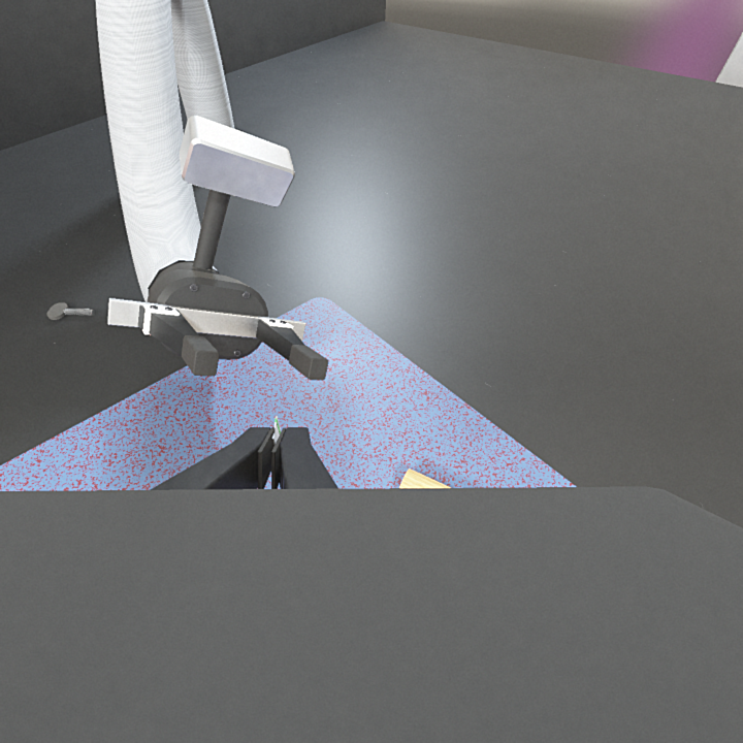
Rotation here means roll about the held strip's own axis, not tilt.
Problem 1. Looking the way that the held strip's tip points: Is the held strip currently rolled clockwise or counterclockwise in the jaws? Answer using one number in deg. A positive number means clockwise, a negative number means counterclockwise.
-14
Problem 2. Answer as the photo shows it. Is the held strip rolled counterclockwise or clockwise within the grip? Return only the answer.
counterclockwise
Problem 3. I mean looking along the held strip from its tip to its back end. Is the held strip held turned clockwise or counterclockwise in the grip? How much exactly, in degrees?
clockwise, 14 degrees
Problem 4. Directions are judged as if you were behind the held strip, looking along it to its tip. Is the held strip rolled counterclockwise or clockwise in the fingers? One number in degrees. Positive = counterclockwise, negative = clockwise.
+14
